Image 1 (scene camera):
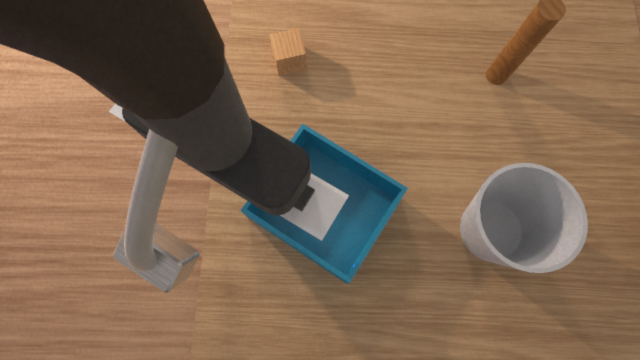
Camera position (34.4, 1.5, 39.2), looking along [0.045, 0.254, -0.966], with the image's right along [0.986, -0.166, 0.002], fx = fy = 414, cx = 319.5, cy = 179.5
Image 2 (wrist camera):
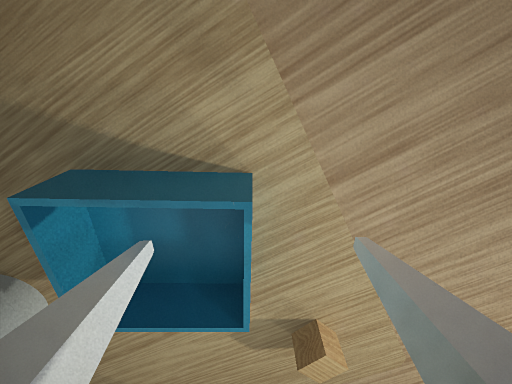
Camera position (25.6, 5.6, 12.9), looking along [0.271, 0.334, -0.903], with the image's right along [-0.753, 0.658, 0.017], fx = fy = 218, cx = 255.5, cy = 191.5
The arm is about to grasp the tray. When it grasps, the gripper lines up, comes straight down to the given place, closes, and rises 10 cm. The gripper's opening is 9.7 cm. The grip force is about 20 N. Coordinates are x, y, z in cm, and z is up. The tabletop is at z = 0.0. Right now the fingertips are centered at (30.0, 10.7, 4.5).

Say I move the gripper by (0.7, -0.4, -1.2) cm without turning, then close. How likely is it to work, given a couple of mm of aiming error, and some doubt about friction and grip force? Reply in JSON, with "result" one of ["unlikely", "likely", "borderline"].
{"result": "likely"}
